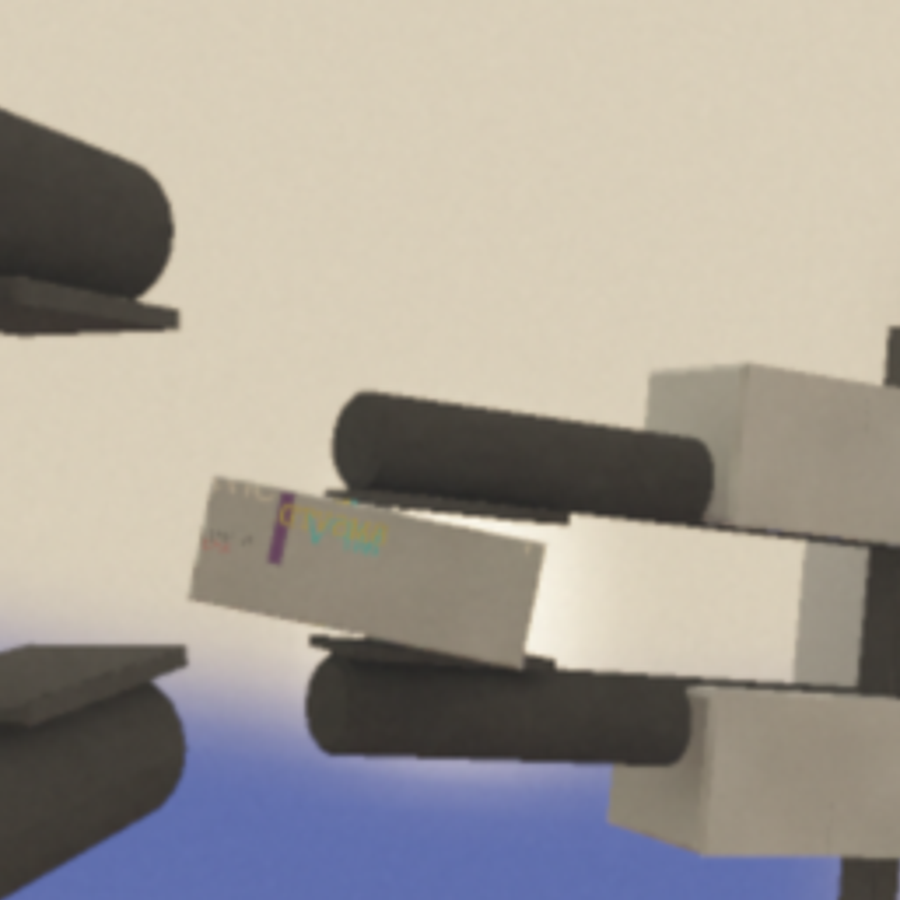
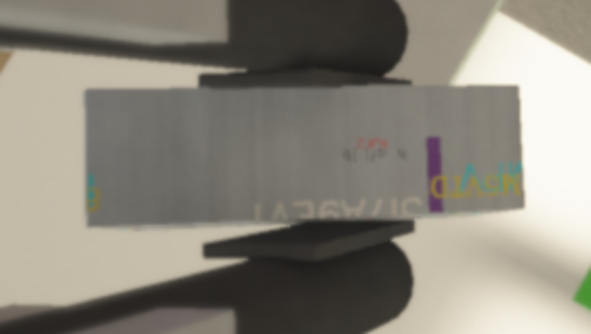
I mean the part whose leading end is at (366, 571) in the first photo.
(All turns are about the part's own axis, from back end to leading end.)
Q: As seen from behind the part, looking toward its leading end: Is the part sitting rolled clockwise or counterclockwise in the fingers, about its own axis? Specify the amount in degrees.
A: Counterclockwise, 6°
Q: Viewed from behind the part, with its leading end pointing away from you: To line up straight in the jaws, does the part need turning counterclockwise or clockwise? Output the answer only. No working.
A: Clockwise
